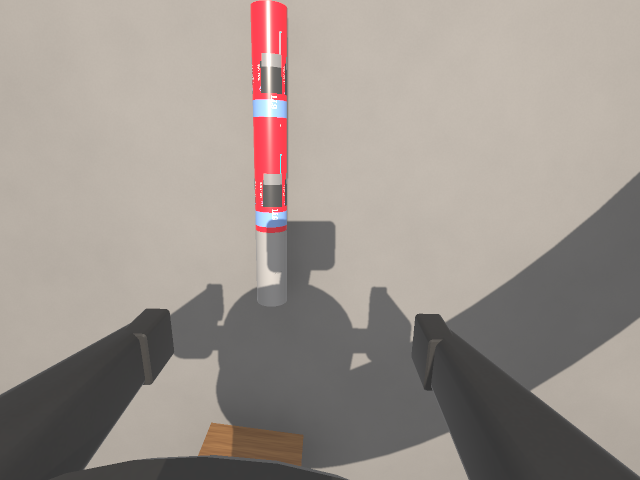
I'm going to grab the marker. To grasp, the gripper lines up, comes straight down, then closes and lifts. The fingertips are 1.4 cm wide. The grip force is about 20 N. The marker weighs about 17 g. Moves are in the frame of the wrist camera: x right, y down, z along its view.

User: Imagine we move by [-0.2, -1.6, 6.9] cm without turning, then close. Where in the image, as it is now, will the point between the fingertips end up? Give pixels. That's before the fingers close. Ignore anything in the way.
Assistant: [298, 269]

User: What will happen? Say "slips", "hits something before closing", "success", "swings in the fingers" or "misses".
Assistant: success
